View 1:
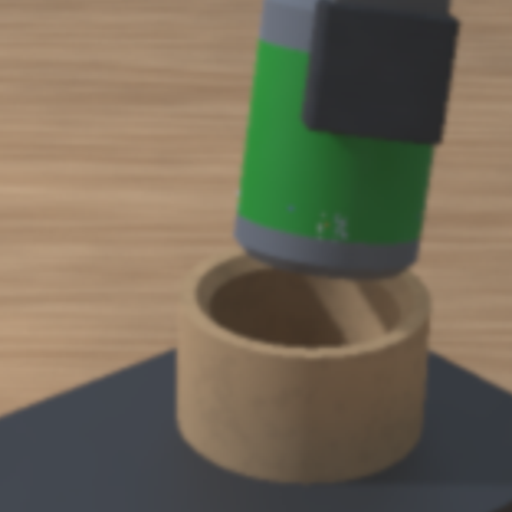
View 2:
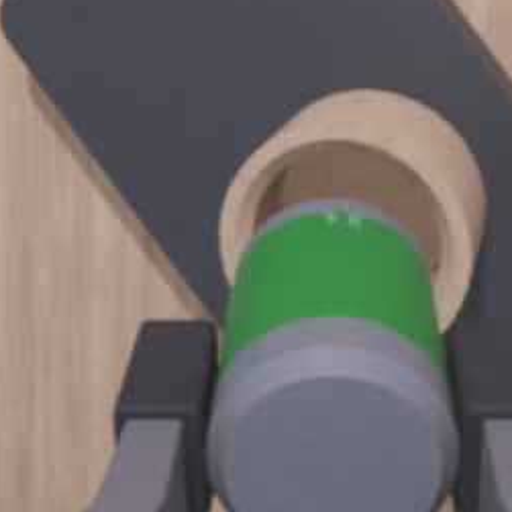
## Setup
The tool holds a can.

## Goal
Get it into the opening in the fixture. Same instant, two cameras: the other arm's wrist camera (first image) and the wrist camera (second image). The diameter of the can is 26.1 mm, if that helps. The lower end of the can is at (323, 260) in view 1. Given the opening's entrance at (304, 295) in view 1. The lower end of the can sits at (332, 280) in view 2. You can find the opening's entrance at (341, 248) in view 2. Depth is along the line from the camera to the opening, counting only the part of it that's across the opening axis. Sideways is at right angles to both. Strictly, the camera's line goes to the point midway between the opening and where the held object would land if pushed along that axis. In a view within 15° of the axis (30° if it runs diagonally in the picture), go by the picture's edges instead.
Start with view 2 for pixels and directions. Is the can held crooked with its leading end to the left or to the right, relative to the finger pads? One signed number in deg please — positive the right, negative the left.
0

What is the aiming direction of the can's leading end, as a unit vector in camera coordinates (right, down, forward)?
[0.00, -0.30, 0.95]

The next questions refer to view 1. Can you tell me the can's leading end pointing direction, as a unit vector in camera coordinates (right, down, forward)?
[-0.13, 0.97, 0.21]

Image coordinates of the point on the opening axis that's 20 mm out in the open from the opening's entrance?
(310, 165)

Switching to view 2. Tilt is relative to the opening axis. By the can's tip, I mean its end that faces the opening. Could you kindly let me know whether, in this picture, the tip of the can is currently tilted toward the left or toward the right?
The tip is tilted toward the left.

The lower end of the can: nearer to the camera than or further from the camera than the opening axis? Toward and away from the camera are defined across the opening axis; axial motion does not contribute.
further

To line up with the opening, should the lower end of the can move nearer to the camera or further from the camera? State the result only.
nearer

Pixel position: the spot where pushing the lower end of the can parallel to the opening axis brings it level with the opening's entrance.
(341, 265)

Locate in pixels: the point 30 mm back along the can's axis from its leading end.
(332, 423)

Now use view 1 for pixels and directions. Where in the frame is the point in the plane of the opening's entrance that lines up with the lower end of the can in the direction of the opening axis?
(322, 295)

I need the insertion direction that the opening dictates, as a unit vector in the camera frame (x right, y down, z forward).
[-0.03, 0.90, 0.44]

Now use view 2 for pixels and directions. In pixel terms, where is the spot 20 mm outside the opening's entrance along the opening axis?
(304, 308)

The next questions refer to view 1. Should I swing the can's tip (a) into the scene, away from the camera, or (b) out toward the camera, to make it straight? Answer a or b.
a

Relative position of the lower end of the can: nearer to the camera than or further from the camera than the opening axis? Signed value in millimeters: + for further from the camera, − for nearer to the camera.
0.2
